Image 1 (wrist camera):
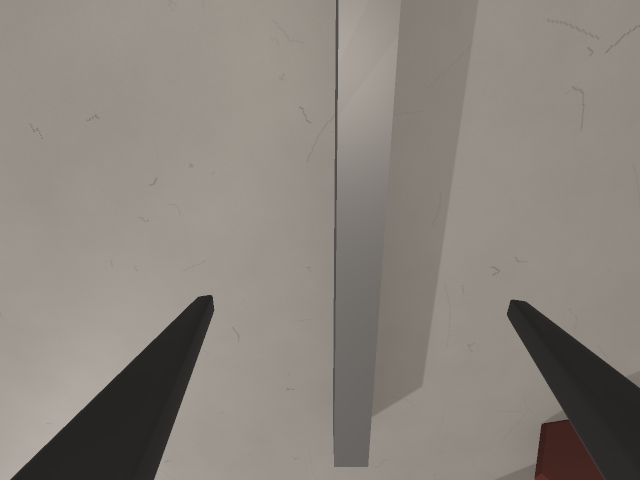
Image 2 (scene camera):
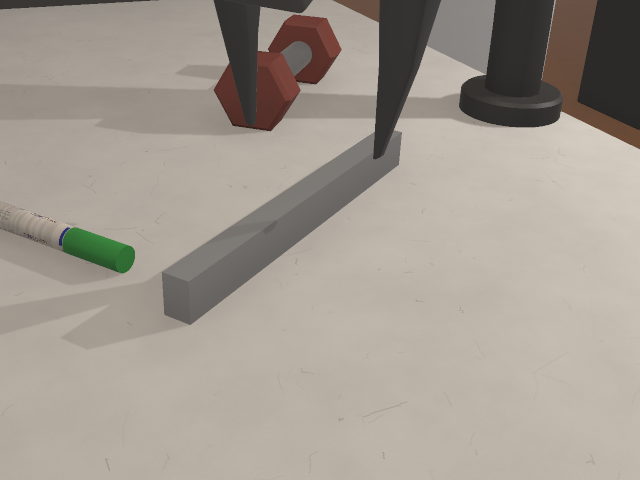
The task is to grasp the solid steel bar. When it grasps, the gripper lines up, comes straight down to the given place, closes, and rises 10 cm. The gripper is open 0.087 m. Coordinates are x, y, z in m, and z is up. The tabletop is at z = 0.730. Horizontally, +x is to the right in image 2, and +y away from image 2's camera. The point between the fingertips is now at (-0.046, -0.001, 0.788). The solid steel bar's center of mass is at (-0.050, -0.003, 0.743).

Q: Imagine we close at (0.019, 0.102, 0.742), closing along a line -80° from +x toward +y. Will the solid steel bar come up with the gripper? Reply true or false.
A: false
